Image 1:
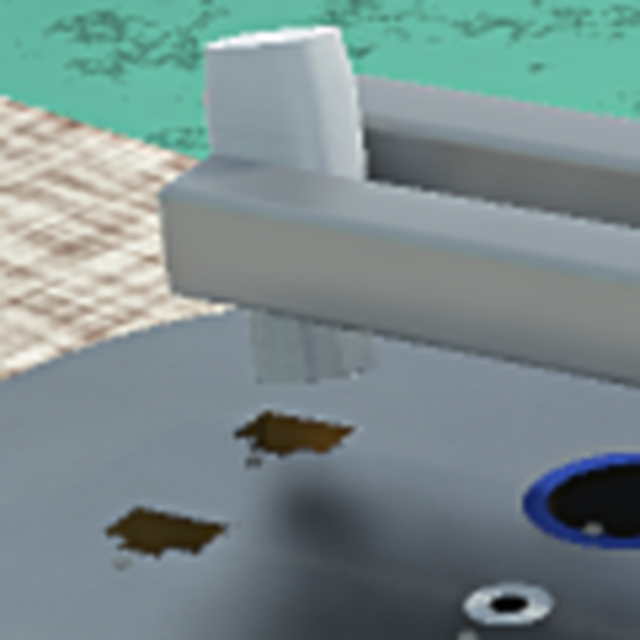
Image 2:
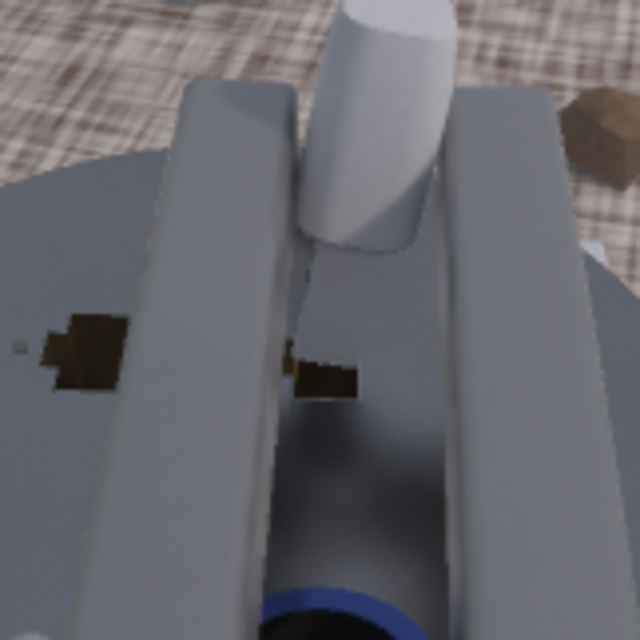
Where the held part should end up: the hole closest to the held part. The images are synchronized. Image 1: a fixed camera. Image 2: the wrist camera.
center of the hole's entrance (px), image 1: [294, 432]
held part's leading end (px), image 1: [317, 374]
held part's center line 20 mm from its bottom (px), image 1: [292, 194]
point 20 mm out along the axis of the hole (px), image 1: [282, 266]
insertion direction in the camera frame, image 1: [0.10, 0.87, 0.47]
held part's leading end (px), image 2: [325, 333]
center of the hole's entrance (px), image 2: [326, 358]
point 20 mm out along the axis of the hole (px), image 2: [326, 224]
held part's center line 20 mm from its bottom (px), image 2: [363, 168]
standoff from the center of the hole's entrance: 7.8 mm
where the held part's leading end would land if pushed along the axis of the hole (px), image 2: [325, 382]
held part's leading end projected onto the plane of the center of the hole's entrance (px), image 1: [321, 438]
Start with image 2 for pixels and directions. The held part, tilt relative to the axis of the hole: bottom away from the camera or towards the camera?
towards
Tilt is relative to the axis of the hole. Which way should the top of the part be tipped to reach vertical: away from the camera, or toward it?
toward
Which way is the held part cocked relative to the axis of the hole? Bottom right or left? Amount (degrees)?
11 degrees left
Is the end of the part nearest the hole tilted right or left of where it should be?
left
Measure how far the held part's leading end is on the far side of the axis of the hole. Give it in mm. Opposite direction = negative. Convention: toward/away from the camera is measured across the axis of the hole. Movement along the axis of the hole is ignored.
-3.6
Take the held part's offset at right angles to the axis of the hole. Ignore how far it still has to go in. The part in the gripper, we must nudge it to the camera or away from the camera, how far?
Away from the camera, 3.6 mm.
